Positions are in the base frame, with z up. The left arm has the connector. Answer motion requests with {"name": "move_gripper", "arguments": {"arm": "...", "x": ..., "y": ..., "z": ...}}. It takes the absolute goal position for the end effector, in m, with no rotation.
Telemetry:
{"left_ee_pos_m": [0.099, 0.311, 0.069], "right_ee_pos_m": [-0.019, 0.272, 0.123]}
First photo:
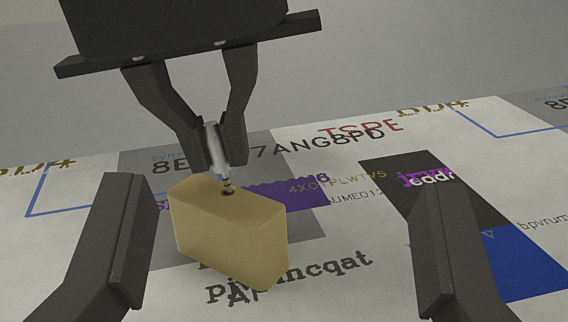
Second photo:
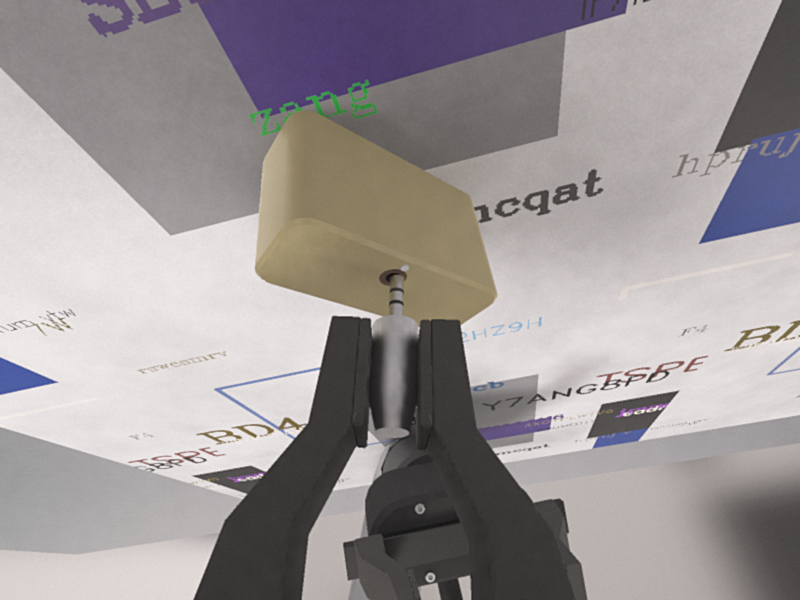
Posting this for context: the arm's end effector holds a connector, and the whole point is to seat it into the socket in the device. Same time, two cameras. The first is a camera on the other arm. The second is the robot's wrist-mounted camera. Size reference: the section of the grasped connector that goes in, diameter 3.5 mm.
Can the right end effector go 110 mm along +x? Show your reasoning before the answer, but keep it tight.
Now at [-0.019, 0.272, 0.123]
Move by [0.110, 0.000, 0.000]
x: -0.019 + 0.110 = 0.091
y: 0.272 + 0.000 = 0.272
z: 0.123 + 0.000 = 0.123
Answer: {"name": "move_gripper", "arguments": {"arm": "right", "x": 0.091, "y": 0.272, "z": 0.123}}

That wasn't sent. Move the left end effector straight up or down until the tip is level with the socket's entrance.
{"name": "move_gripper", "arguments": {"arm": "left", "x": 0.099, "y": 0.311, "z": 0.069}}
